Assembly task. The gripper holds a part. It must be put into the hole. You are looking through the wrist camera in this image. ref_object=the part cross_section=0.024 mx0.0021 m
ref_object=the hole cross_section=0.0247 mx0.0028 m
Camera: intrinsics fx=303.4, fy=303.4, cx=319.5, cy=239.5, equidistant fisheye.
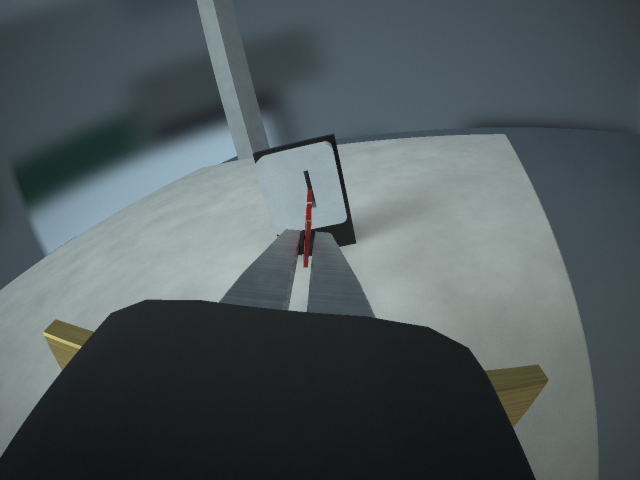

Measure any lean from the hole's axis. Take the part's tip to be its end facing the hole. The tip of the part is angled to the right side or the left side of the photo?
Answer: It is angled to the left side.
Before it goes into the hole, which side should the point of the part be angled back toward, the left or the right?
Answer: It should be angled back toward the right.
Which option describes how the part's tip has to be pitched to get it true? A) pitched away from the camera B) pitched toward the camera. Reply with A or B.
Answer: A
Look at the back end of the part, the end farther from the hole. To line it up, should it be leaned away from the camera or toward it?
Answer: Toward it
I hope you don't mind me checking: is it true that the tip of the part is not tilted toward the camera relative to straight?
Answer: No
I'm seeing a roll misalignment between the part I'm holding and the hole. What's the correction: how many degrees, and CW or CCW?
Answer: 17.4° CCW
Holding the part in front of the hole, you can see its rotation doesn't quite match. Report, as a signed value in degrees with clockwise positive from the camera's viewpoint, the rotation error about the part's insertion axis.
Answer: +17.4 degrees
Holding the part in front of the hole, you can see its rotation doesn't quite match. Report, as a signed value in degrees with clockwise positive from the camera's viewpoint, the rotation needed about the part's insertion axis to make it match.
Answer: -17.4 degrees
